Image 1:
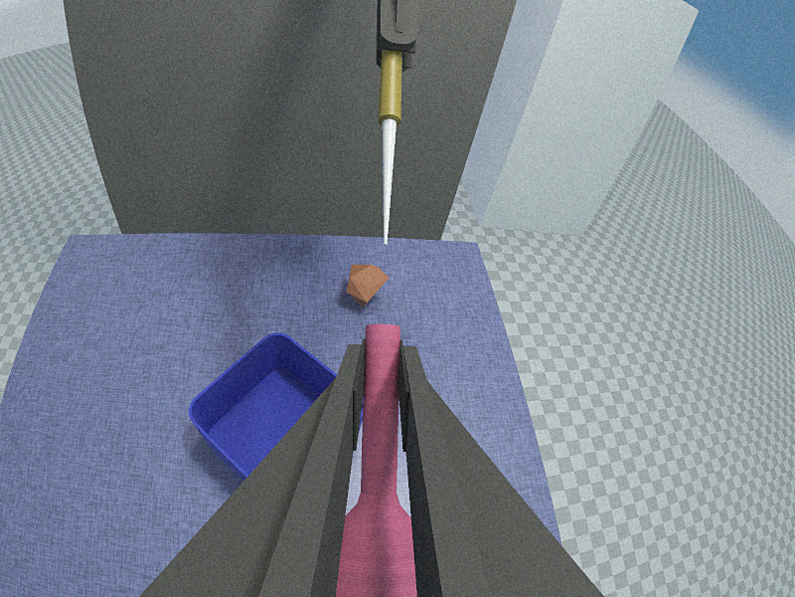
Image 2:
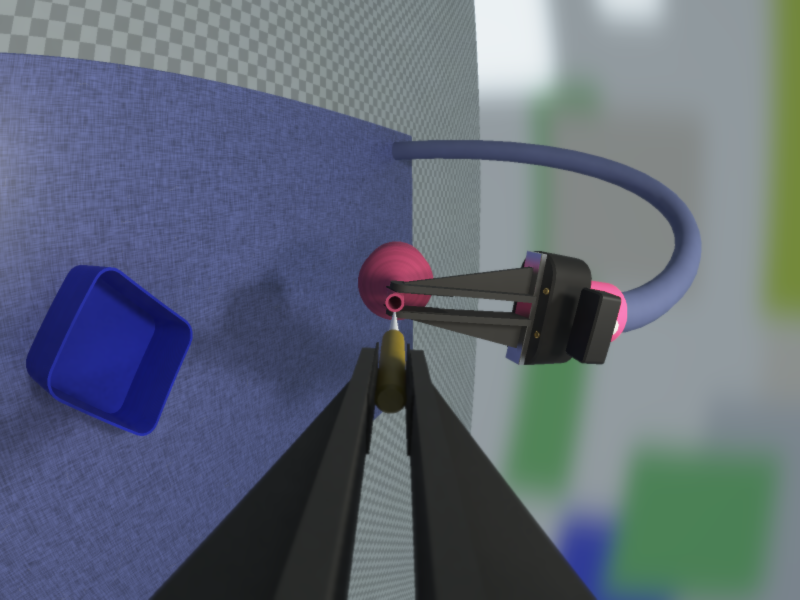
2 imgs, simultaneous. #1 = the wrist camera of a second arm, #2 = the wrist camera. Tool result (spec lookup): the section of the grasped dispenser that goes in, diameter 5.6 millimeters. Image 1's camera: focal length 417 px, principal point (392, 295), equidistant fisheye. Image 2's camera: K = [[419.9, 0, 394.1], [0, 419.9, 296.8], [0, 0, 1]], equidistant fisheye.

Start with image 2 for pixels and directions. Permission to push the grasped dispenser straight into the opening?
Yes. It's lined up and straight, so guide it straight in.
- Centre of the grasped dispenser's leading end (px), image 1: (385, 244)
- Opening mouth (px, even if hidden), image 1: (382, 327)
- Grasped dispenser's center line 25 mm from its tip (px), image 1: (387, 181)
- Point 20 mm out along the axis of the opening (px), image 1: (384, 268)
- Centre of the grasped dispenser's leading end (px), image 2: (394, 312)
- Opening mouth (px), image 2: (394, 302)
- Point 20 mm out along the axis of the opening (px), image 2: (394, 309)
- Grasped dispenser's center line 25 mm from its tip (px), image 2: (393, 323)
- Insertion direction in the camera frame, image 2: [0.01, -0.18, 0.98]
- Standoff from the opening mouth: 28.8 mm
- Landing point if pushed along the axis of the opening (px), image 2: (394, 302)
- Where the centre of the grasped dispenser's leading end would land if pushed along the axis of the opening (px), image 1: (382, 327)
